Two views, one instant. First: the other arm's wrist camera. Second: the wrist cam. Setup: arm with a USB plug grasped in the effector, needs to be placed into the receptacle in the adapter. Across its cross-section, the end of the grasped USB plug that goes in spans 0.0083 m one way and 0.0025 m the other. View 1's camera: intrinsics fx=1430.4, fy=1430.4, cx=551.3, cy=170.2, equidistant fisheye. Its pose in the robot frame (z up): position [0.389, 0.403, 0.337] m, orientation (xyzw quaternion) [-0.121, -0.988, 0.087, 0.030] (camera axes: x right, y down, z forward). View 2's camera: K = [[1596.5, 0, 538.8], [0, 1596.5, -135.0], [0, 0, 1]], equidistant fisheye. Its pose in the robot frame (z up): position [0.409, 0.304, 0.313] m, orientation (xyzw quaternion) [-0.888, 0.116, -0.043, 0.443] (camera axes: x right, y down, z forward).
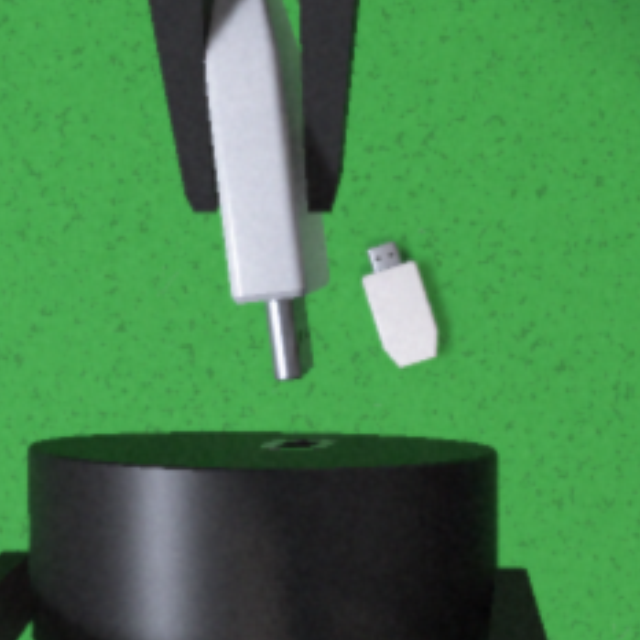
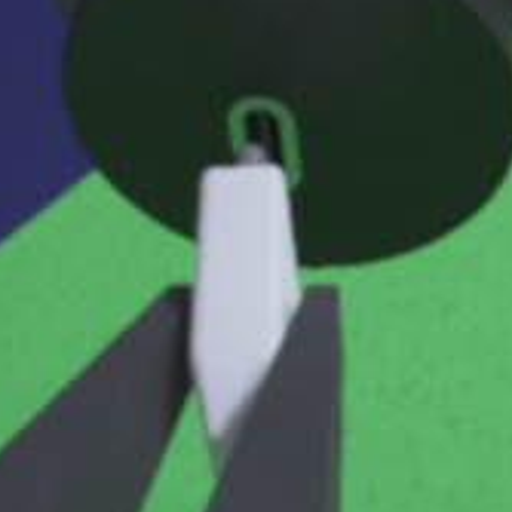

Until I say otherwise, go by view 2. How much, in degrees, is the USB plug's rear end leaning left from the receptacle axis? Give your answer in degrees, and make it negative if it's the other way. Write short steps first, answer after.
Leading end at (253, 182)
20 mm back along its center line: (248, 352)
If it were straight, that would be at (219, 371)
The difference has a component of 25.6 px right
At about 13.64 px/mm, that's 25.6 / 13.64 = 1.9 mm
Its rear end leans asin(1.9 / 20) = 5° that way, so its leading end points left
Answer: -5
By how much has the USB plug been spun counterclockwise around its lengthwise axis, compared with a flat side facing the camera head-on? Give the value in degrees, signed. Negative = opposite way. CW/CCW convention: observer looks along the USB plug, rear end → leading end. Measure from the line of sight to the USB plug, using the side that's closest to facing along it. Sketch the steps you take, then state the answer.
Across its leading end, its midline runs from (238, 183) to (268, 181)
Square to the camera, that would run from (238, 182) to (268, 183)
So it's rolled about 8° counterclockwise
Answer: 8
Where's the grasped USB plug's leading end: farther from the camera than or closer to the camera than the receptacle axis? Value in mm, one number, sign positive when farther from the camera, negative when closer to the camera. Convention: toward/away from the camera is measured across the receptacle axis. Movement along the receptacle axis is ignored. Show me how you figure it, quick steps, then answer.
View 2: leading end at (253, 182), receptacle at (264, 147)
View 1: leading end at (295, 374), receptacle at (299, 444)
Let g be the gap along the axis, d the offset away from view 2's camera, and s the offset to the right in view 2
s ≈ -0.4 mm
In view 2 it looks 3.1 mm out along the axis: 0.7 g + 0.71 d = 3.1
In view 1 it looks 6.0 mm out along the axis: 1.0 g + 0.07 d + 0.03 s = 6.0
Solving: g = 6.1 mm, d = -1.7 mm
Answer: -1.7
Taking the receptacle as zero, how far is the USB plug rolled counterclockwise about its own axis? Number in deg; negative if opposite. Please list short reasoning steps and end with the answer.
Across its leading end, its midline runs from (238, 183) to (268, 181)
Matched to the receptacle, that would run from (238, 183) to (268, 182)
So it's rolled about 0°
Answer: 0
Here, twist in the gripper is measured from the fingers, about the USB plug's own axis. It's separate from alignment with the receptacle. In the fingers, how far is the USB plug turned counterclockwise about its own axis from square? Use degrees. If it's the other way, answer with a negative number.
-2
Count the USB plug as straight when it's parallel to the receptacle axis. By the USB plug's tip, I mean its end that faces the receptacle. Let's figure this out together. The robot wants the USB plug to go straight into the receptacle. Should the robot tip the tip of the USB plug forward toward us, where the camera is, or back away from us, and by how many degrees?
Forward toward us, 7 degrees.
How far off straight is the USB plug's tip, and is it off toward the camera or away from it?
7°, away from the camera
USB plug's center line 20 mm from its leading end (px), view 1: (265, 142)
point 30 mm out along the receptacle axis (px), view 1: (302, 101)
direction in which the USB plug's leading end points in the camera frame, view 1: [0.12, 0.99, -0.01]
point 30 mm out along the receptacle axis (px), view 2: (214, 426)
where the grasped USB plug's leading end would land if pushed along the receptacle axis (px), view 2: (263, 132)
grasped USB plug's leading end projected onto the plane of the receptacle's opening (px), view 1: (295, 445)
